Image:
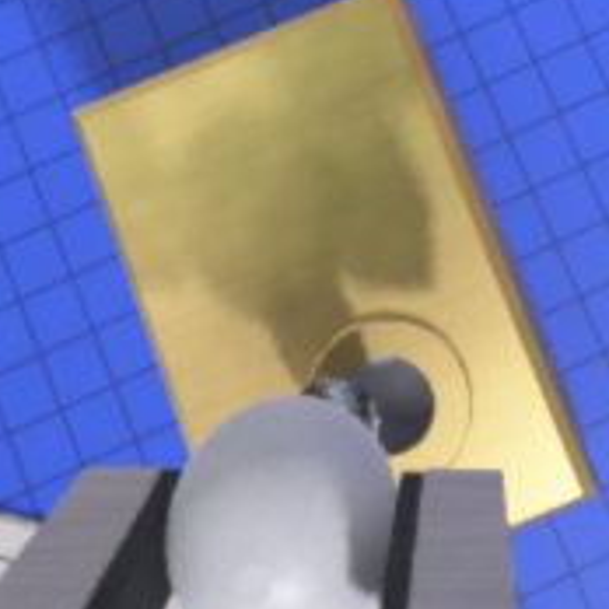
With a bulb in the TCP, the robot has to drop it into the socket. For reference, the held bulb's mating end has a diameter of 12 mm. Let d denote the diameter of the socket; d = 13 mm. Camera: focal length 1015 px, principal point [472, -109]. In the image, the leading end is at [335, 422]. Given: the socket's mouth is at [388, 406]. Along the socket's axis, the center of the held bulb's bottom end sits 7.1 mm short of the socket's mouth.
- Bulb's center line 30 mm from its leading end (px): [276, 539]
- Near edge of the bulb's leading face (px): [349, 378]
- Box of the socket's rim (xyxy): [341, 356, 435, 456]
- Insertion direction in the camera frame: [0.02, 0.12, 0.99]
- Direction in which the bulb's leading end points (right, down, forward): [0.06, 0.12, 0.99]
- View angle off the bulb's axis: 23°
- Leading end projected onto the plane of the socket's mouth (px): [343, 401]
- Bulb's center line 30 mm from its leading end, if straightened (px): [289, 540]
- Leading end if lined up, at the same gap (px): [382, 427]

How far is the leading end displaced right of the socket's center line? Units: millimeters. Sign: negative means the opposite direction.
-6.1

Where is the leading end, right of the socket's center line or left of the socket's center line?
Left

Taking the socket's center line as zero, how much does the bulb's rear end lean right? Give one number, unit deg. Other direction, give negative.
-2

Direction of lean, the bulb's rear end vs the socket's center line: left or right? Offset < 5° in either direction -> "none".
none

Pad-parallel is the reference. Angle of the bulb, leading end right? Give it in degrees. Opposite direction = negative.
2
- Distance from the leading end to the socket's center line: 6.2 mm
